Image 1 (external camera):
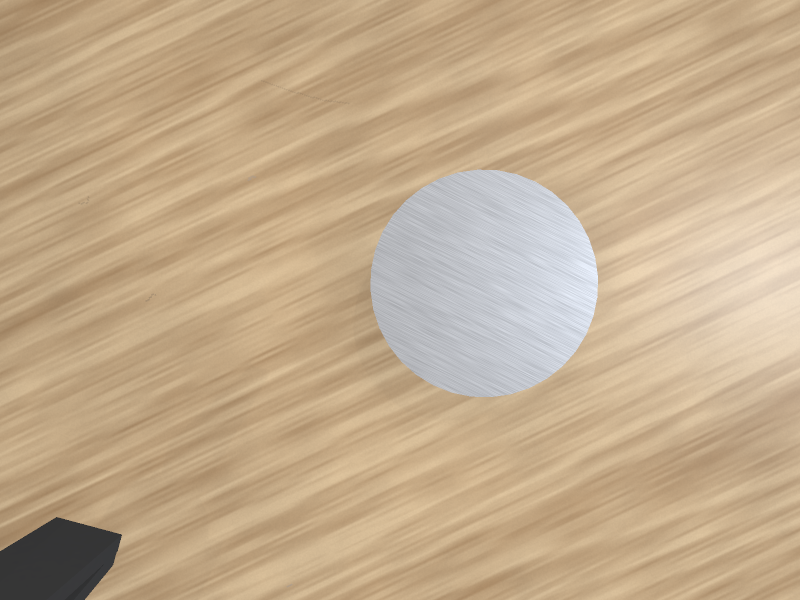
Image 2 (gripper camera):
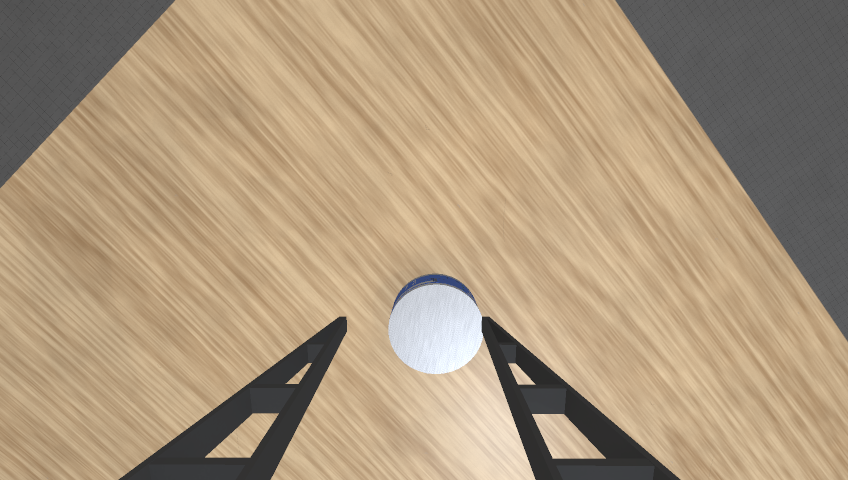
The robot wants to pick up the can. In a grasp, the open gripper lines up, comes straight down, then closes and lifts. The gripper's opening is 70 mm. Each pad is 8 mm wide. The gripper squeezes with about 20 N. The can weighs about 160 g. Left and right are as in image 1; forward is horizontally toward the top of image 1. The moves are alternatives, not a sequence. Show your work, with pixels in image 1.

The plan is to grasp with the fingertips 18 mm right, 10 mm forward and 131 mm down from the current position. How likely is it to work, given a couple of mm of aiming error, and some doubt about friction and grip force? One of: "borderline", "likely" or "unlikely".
Open fingertips: (355, 343) and (399, 179)
Their height above the table: 17 mm
Way in: clear.
The fingers overlap it by 18 mm from their tips.
They meet a corner or a slope.
That's too steep for friction to hold.
Answer: unlikely

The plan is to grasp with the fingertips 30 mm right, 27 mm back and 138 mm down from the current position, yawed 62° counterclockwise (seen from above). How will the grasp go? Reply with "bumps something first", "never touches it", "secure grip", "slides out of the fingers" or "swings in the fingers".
Open fingertips: (346, 291) and (466, 402)
Their height above the table: 10 mm
Way in: clear.
The fingers overlap it by 25 mm from their tips.
They meet a corner or a slope.
That's too steep for friction to hold.
Answer: slides out of the fingers
